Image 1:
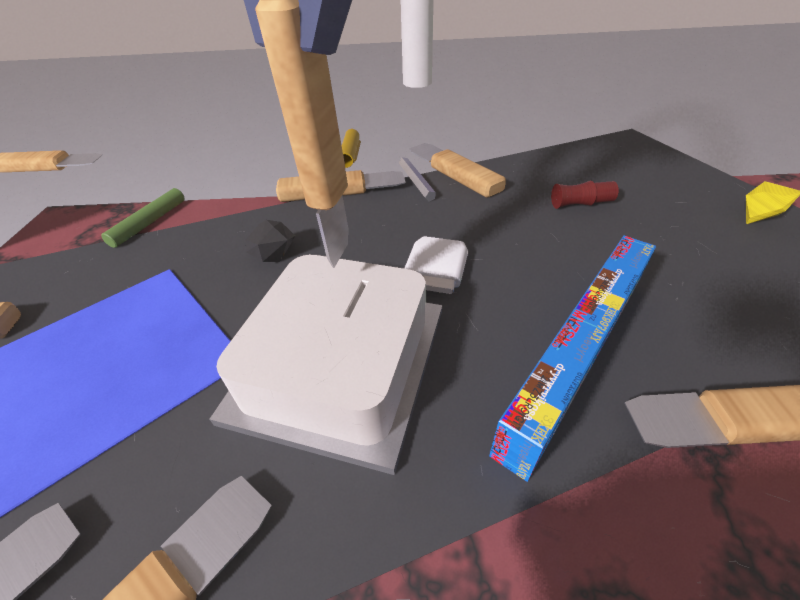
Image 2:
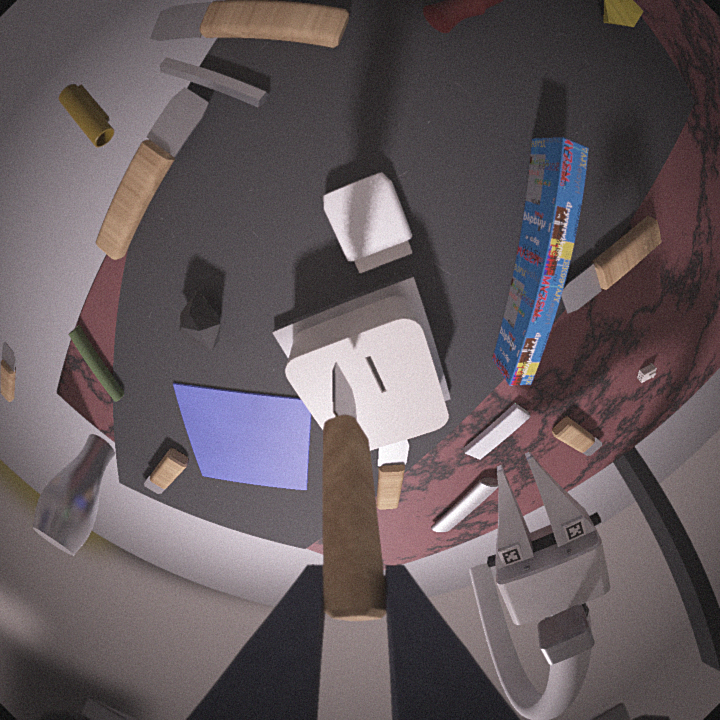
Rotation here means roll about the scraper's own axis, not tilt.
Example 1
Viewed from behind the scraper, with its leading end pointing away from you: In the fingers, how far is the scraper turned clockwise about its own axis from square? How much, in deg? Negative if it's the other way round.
-22

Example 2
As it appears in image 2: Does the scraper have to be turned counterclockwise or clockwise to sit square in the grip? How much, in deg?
Clockwise, 22 deg

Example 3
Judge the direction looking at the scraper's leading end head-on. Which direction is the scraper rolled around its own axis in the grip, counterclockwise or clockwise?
Clockwise

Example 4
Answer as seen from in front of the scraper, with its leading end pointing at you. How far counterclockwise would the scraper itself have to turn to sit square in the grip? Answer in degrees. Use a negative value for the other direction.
+22

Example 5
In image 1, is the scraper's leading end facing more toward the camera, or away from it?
Away
